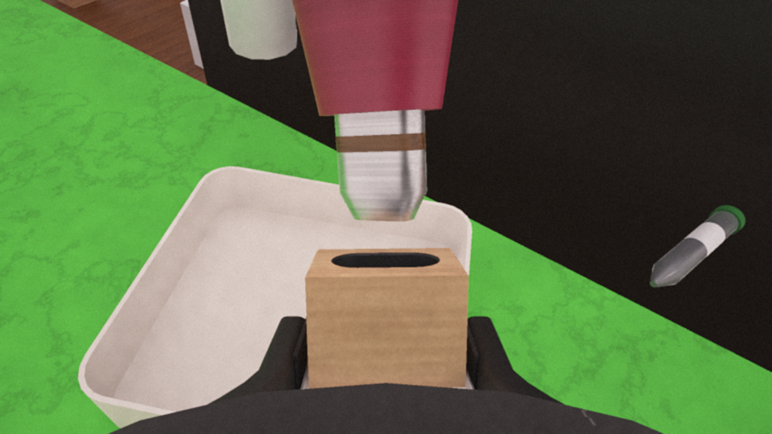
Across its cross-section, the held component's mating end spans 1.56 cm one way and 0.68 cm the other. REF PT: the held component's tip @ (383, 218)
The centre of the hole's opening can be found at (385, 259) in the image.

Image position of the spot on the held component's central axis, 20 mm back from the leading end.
(377, 99)
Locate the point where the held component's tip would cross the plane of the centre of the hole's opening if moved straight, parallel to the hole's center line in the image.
(383, 253)
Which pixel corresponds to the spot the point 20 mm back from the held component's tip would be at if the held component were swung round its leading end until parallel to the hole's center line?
(383, 99)
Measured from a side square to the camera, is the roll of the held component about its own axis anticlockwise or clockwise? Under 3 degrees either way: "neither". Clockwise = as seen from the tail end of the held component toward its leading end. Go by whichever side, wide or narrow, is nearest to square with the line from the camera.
Clockwise
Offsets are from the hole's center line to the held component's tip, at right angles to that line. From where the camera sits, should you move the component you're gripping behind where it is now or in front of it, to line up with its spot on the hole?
In front
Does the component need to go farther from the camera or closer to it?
Closer to the camera, by 3.9 mm.
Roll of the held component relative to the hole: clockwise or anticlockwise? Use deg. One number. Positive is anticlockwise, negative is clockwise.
-25.0
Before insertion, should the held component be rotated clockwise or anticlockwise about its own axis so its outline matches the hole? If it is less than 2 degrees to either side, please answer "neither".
Anticlockwise
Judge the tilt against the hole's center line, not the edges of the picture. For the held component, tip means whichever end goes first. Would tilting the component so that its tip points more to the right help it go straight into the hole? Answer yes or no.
no
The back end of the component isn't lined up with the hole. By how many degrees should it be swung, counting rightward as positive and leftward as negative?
+2.5°
